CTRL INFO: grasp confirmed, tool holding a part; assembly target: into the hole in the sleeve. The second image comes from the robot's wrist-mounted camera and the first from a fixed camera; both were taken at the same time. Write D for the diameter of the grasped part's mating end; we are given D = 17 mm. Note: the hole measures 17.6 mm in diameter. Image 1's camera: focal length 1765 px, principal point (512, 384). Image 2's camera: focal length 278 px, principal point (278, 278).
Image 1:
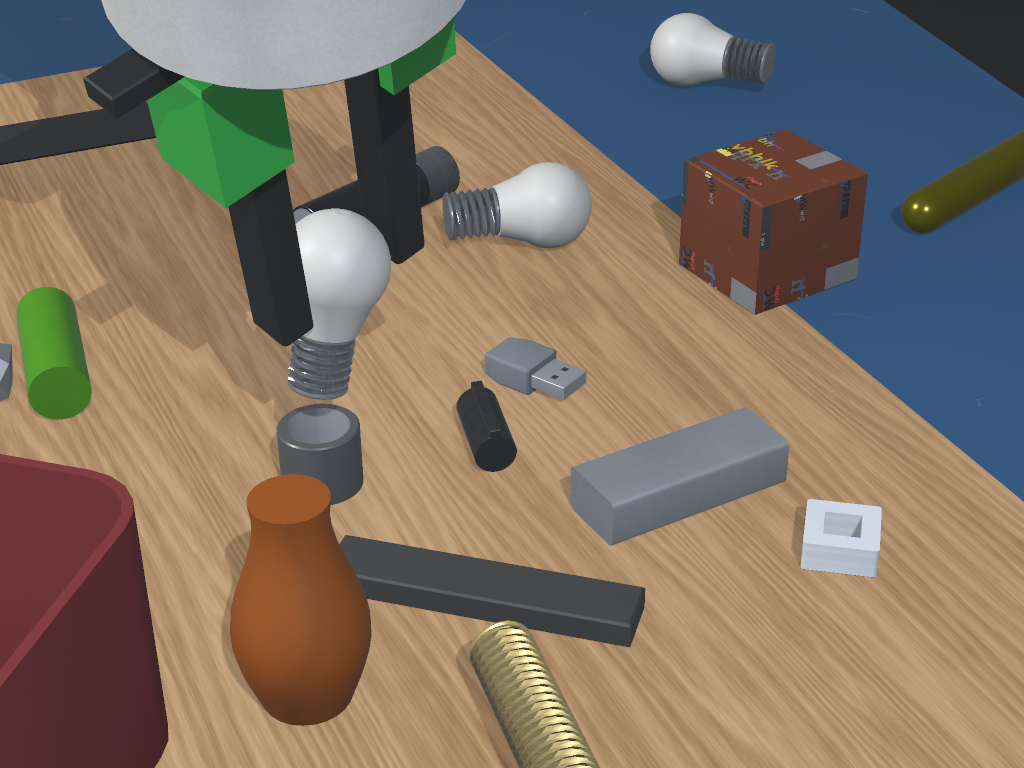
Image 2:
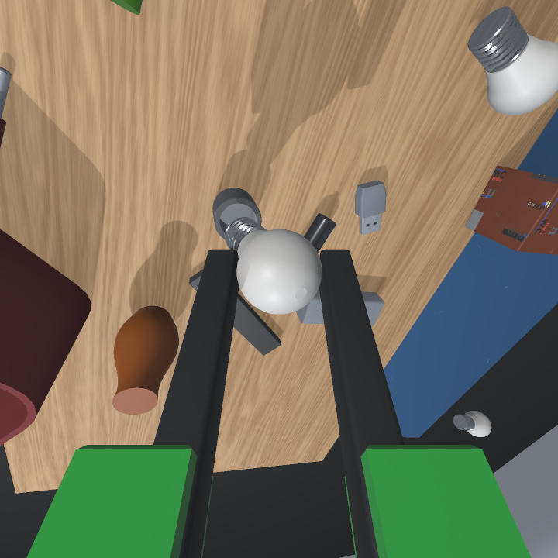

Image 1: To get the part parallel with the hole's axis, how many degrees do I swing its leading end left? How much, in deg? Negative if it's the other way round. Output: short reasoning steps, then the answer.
Leading end at (317, 387)
50 mm back along its center line: (342, 213)
If it were straight, that would be at (303, 222)
The difference has a component of 39.4 px right
At about 3.91 px/mm, that's 39.4 / 3.91 = 10.1 mm
Its back end leans asin(10.1 / 50) = 12° that way, so its leading end points left
Answer: -12
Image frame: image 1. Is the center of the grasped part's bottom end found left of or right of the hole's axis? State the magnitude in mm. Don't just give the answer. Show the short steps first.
Leading end at (317, 387), hole at (318, 425)
Gap along the axis ≈ 13.1 mm
Pushed straight in, it lands at (320, 427)
Its miss has a component of 2.7 px right
Scale that way ≈ 3.67 px/mm
Offset = 2.7 / 3.67 = 0.7 mm
Answer: 0.7 mm right
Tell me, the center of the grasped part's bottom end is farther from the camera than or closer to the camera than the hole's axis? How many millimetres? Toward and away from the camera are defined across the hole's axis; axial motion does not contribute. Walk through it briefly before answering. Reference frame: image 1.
Image 1: leading end at (317, 387), hole at (318, 425)
Image 2: leading end at (242, 234), hole at (238, 221)
Let g be the gap along the axis, d the offset away from image 1's camera, and s the offset to the right in image 1
s ≈ 0.7 mm
In image 1 it looks 10.4 mm out along the axis: 0.83 g + 0.56 d = 10.4
In image 2 it looks 5.8 mm out along the axis: 0.36 g - 0.62 d + 0.7 s = 5.8
Solving: g = 13.2 mm, d = -0.9 mm
Answer: 0.9 mm closer
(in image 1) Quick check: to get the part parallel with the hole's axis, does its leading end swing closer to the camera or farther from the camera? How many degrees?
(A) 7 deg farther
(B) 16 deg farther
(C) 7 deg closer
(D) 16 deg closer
A
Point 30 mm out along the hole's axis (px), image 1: (310, 332)
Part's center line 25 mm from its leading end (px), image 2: (266, 258)
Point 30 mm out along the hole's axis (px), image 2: (247, 248)
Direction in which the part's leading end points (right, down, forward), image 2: [-0.46, -0.48, 0.74]
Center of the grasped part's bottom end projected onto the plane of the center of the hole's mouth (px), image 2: (238, 224)
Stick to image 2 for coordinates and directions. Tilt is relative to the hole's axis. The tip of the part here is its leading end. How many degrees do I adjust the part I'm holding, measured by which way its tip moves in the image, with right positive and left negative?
13°
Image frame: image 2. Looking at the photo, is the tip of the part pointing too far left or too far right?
It's pointing too far left.
